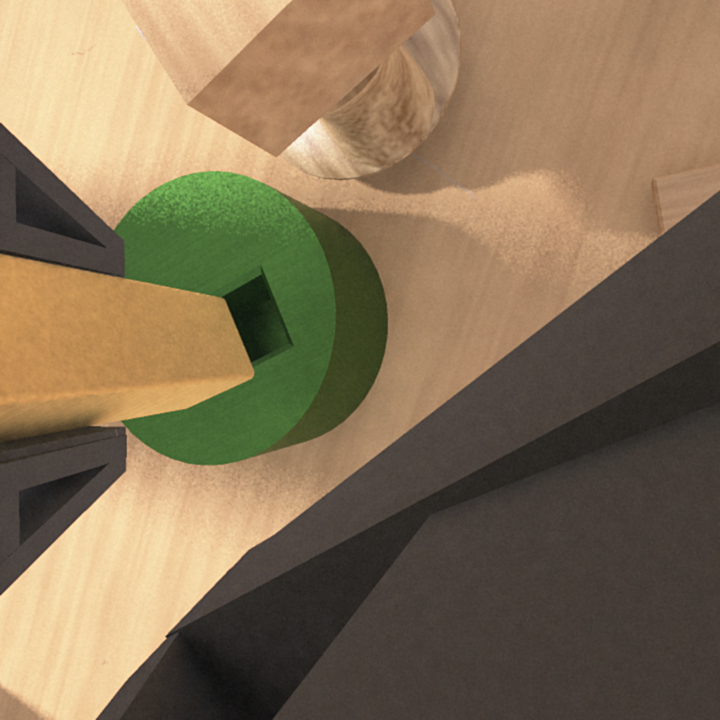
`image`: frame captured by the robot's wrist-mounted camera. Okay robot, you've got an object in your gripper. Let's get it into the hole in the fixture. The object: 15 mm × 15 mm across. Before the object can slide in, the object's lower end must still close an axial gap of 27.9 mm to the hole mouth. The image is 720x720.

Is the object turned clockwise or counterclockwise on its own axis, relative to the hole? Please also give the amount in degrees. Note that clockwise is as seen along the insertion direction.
clockwise, 1°
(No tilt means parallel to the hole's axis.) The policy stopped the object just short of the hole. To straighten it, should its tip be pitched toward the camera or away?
Its tip should be pitched toward the camera.
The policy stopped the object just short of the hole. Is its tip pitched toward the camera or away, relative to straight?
Its tip is pitched away from the camera.
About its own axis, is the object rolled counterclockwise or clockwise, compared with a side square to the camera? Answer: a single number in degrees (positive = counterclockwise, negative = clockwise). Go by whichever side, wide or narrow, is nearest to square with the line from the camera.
23
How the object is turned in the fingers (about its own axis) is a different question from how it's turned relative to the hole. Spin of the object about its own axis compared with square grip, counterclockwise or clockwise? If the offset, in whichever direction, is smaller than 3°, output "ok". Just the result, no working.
counterclockwise
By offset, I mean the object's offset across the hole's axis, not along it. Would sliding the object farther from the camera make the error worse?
No
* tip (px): (202, 353)
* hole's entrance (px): (241, 324)
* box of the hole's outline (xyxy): [199, 273, 285, 374]
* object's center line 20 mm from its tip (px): (135, 353)
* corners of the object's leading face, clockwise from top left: (150, 331), (222, 295), (256, 376), (181, 410)
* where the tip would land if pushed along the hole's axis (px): (280, 353)
